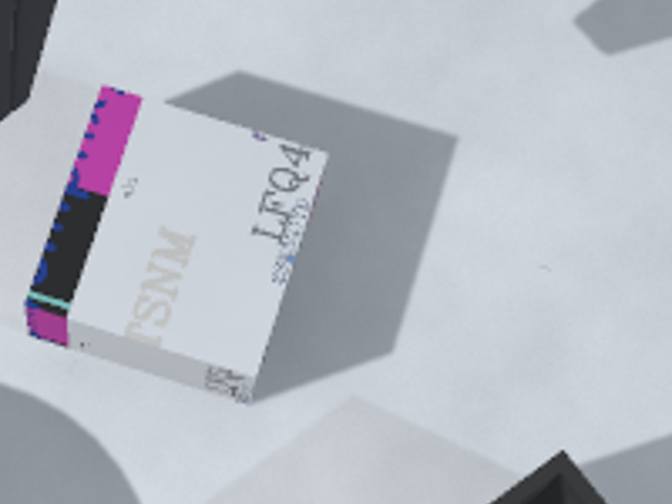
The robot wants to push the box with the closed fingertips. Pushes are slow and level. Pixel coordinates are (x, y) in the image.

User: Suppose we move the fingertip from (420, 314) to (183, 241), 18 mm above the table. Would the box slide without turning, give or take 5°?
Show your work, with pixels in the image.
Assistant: In the image, it goes mostly left.
The center of mass is at (176, 246). Projected to the push's height, it's at (176, 241).
The push's line passes through the center of mass.
Pushing left, through the center of mass, slides it with almost no turn.
Answer: Yes
